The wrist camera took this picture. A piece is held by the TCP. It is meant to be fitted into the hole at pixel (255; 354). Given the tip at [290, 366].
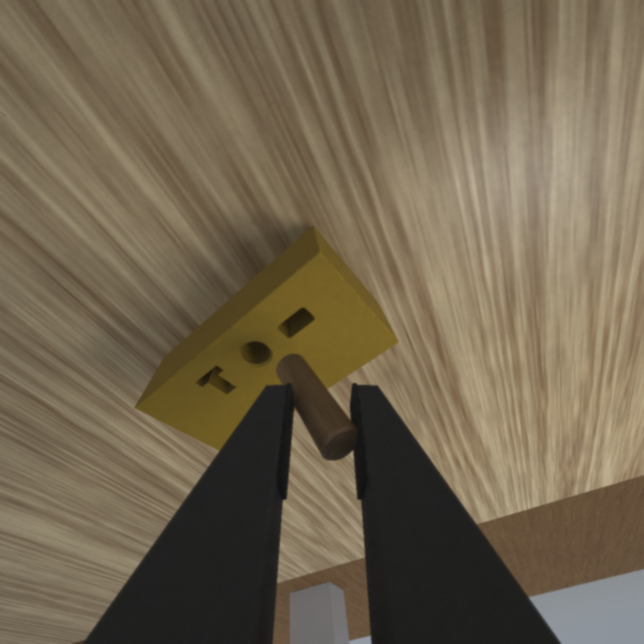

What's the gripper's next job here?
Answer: Swing the piece's tail end 19 degrees left and 9 degrees away from the camera, pivoting on its tip. Move the piece 12.8 mm left and 7.0 mm away from the camera. Then guide it straight in.
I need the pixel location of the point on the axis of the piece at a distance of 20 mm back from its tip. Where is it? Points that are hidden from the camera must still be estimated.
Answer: [314, 403]
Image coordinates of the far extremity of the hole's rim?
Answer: [254, 365]
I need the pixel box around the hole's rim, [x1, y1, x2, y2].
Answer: [240, 342, 270, 365]
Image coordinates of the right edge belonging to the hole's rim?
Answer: [270, 355]
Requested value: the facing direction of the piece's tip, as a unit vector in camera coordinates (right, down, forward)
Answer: [-0.43, -0.41, 0.80]
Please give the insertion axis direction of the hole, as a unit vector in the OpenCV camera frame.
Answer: [-0.09, -0.54, 0.84]
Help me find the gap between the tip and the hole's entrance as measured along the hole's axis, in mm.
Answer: 13.4
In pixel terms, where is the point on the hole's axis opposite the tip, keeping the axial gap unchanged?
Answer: [251, 379]
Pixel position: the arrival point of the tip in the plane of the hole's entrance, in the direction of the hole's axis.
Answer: [290, 342]
